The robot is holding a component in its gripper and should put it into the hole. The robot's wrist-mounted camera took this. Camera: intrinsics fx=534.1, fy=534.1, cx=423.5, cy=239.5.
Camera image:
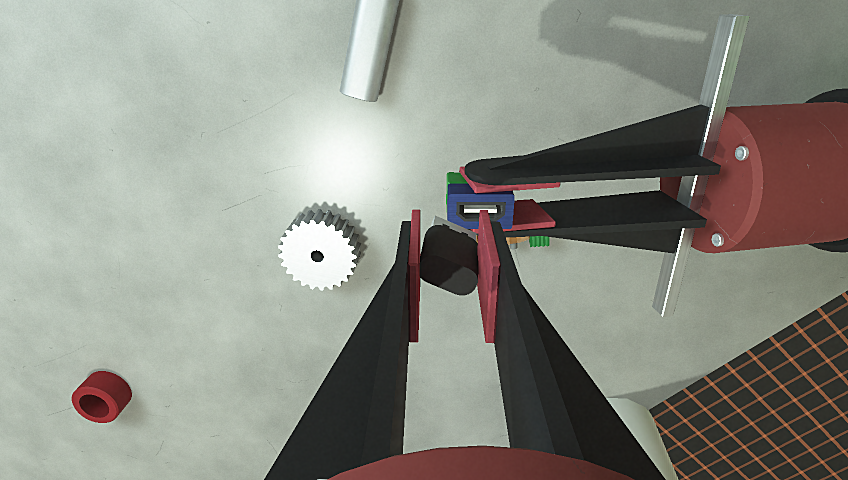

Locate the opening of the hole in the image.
(480,211)
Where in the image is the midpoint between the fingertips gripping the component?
(449,244)
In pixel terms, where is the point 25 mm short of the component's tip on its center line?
(448,269)
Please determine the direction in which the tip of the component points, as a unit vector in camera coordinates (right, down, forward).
[0.10, -0.45, 0.89]
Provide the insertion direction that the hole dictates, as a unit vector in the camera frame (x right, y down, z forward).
[0.01, -0.45, 0.89]
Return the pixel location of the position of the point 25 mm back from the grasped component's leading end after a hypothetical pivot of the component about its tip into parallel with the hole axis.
(456,270)
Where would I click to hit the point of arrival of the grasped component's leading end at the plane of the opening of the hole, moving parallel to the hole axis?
(450,205)
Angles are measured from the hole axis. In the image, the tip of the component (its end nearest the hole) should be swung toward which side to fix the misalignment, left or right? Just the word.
left
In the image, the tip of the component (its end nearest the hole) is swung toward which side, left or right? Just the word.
right
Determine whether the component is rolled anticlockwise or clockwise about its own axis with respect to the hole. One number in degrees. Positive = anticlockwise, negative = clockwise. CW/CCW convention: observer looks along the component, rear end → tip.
-23
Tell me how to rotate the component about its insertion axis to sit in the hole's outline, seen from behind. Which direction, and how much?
Counterclockwise, 23 degrees
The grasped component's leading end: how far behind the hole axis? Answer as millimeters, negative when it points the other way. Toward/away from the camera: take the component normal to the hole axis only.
-4.0
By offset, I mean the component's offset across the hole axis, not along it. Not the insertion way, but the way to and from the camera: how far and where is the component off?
4.0 mm too close to the camera
